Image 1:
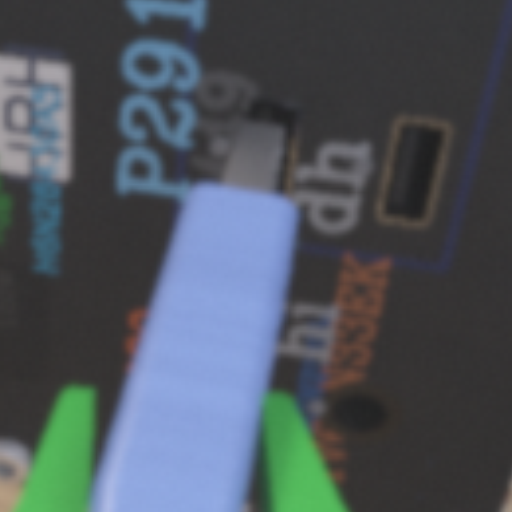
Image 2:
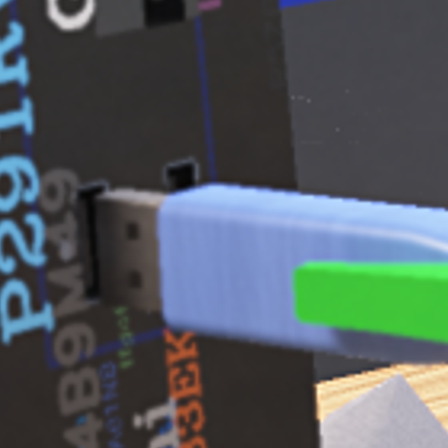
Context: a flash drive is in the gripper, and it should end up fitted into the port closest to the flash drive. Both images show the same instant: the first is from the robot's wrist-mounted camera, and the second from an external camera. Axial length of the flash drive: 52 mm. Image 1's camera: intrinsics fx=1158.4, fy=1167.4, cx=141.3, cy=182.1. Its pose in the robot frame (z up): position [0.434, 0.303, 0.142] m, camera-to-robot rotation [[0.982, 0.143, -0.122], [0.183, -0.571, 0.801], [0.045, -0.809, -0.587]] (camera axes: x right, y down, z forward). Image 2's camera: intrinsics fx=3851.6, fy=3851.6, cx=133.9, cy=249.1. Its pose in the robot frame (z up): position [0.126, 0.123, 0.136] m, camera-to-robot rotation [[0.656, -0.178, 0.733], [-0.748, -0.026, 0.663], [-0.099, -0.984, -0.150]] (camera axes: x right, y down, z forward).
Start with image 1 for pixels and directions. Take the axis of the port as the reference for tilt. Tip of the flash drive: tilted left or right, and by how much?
Right by 2.4°

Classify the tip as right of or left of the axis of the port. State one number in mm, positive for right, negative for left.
-0.9

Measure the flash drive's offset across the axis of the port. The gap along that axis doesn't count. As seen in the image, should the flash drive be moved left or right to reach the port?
Right

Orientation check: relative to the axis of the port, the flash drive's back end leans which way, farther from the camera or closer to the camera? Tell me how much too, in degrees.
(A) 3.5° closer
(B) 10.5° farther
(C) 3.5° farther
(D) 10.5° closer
C

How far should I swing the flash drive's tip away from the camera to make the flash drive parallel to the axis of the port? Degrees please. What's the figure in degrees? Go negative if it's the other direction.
3.5
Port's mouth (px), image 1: [268, 152]
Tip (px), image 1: [256, 169]
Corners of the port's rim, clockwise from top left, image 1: [251, 99], [299, 105], [284, 203], [240, 196]
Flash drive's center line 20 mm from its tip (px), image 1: [223, 303]
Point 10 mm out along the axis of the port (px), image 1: [259, 209]
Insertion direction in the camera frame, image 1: [0.18, -0.57, 0.80]
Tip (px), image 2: [110, 246]
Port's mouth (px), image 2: [95, 242]
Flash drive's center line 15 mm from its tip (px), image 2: [212, 259]
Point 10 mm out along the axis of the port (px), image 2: [164, 244]
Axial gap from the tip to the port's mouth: 3.0 mm
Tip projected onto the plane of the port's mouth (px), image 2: [90, 246]
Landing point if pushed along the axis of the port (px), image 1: [259, 153]
